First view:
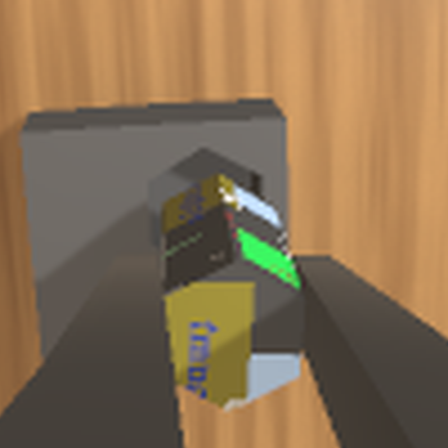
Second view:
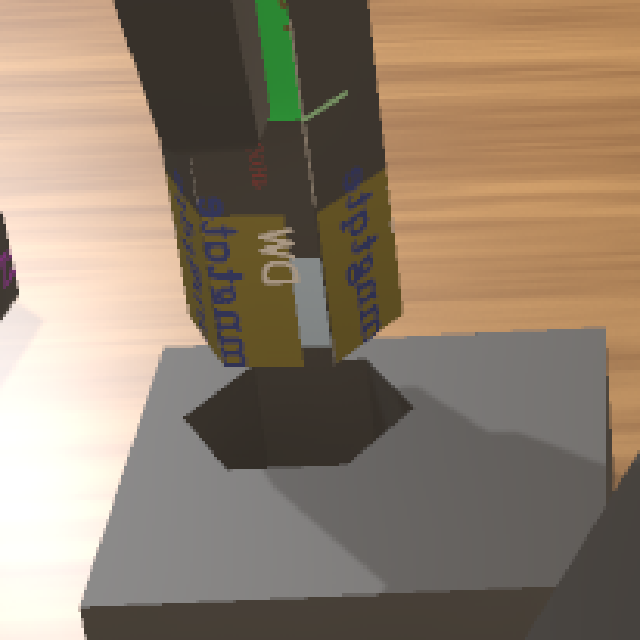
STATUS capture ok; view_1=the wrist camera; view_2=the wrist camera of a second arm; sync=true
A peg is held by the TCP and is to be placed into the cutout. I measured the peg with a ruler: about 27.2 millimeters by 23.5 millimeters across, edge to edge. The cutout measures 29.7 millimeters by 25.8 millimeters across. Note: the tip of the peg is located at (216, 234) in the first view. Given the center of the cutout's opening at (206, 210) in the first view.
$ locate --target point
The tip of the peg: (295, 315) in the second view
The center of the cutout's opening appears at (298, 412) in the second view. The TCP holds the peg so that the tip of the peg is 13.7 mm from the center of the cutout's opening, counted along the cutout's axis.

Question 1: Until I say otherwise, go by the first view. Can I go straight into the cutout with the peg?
No. Tilt the peg's back end 2.2° right, pivoting on its tip. Twist it 3.7° counterclockwise, as seen from its back end. Move the peg 1.3 mm towards the camera. Then slide it straight in.
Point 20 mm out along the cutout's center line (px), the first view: (214, 239)
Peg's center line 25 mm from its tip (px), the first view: (222, 276)
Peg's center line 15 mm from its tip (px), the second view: (281, 210)
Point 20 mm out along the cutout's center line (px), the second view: (280, 275)
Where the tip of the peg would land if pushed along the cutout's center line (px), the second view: (308, 408)
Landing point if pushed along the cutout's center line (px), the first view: (210, 215)

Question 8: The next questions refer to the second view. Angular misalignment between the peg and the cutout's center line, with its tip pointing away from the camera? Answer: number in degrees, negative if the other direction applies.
+2.2

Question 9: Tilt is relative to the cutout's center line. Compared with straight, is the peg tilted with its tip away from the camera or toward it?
It's tilted with its tip away from the camera.
